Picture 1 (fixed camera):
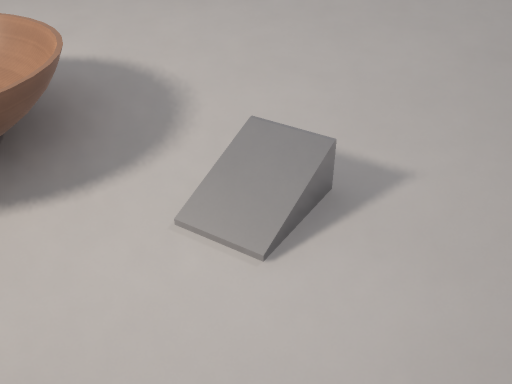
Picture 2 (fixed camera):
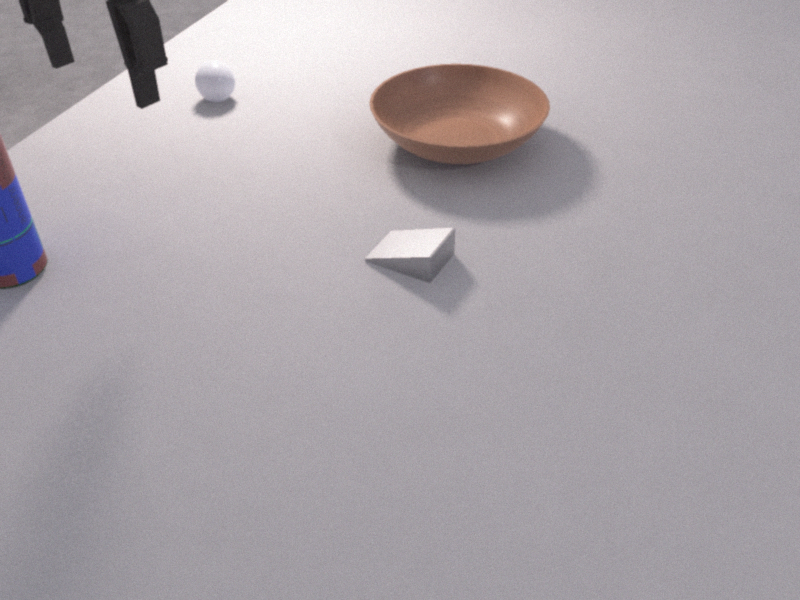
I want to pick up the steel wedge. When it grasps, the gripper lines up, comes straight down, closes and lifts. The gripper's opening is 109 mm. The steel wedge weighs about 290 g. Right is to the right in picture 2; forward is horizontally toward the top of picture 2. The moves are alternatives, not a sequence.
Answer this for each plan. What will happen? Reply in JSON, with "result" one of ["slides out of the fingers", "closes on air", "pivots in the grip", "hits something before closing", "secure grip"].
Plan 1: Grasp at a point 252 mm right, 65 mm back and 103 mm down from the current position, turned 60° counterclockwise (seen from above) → {"result": "slides out of the fingers"}
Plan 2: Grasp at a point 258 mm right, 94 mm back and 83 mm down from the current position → {"result": "closes on air"}
